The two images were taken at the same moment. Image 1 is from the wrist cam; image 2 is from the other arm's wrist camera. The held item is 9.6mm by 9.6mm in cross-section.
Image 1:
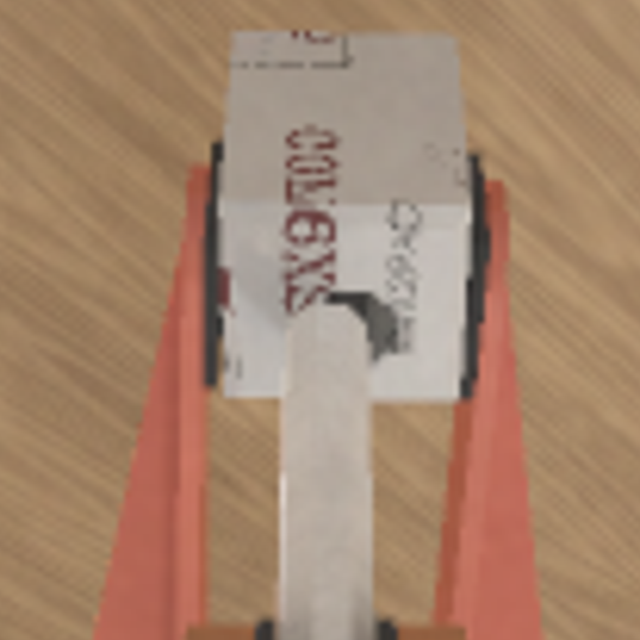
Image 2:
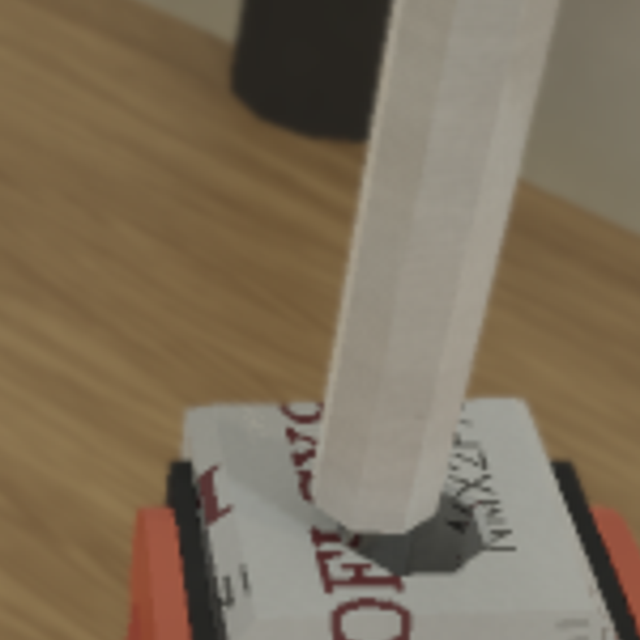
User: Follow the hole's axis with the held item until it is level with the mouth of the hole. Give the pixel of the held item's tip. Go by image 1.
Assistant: [326, 323]

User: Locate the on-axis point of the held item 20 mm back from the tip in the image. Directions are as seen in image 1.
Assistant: [326, 439]

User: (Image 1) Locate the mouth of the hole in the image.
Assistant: [352, 331]

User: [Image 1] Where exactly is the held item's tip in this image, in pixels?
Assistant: [326, 334]

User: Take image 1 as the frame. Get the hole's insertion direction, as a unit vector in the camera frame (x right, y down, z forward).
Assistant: [-0.06, -0.63, 0.78]

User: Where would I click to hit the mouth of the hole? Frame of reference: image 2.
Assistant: [411, 522]

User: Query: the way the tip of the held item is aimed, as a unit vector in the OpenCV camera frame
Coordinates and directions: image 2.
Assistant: [-0.01, 0.72, 0.70]

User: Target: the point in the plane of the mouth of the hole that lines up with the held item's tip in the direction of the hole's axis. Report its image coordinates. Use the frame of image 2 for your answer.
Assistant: [369, 513]

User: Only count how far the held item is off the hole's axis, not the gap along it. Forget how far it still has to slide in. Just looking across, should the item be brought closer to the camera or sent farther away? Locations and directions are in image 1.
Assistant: farther away

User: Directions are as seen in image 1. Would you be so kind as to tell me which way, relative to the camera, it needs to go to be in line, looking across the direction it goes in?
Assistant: Away from the camera

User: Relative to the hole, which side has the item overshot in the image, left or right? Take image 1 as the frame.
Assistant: Left

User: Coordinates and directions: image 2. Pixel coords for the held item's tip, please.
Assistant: [372, 494]

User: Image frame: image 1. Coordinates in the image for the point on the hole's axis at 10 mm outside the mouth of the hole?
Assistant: [353, 381]

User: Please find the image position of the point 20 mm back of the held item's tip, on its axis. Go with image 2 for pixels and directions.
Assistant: [415, 290]

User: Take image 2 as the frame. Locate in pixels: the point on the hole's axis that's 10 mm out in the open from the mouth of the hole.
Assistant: [432, 427]

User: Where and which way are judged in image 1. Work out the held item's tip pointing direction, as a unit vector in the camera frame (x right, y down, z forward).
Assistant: [-0.07, -0.63, 0.78]

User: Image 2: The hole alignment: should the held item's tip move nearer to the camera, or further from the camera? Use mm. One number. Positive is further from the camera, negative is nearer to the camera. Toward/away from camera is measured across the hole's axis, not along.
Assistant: 0.0
